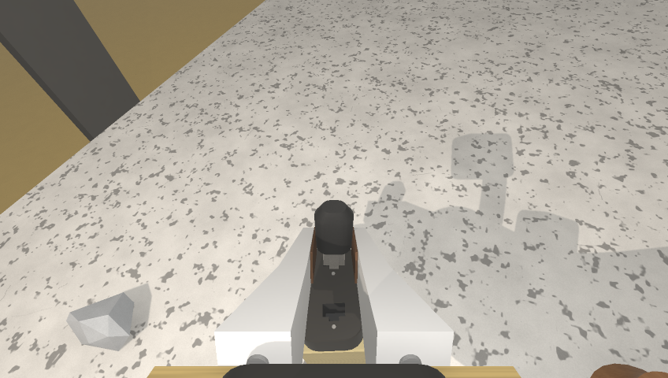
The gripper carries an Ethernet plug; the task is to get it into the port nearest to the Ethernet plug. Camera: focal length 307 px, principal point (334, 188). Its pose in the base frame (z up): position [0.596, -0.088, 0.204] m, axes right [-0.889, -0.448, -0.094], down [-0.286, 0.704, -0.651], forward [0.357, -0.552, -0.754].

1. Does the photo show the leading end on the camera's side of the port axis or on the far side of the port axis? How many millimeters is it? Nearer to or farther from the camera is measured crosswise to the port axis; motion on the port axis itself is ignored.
camera's side, 4 mm

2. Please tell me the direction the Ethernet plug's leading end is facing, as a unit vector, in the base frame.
[0.06, 0.09, -0.99]

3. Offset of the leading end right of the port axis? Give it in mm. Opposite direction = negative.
0

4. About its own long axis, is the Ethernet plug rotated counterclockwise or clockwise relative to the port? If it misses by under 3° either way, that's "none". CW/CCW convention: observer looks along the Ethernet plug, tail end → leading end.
none

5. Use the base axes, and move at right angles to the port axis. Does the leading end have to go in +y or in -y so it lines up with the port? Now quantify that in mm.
-y, 3 mm

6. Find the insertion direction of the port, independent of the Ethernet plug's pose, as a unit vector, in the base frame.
[0.00, 0.00, -1.00]

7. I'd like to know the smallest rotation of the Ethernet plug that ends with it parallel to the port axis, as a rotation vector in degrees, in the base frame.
[-5, 3, 0]

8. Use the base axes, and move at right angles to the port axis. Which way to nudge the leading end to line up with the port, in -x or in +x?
+x

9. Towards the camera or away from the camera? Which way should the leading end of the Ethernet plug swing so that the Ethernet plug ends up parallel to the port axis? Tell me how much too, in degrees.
away, 2°

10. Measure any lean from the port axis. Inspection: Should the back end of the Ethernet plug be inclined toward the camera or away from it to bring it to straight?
The back end should be inclined 2° toward the camera.

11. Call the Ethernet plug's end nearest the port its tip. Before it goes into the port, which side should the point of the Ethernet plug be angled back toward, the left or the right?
It should be angled back toward the right.

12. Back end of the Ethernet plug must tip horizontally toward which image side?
Left

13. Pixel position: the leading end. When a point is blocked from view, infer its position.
(333, 260)

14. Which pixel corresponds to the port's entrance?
(333, 260)

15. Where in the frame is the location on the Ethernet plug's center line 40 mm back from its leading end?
(333, 214)

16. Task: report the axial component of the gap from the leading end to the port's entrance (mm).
8 mm

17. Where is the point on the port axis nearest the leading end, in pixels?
(331, 253)

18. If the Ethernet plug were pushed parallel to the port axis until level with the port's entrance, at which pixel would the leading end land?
(335, 266)
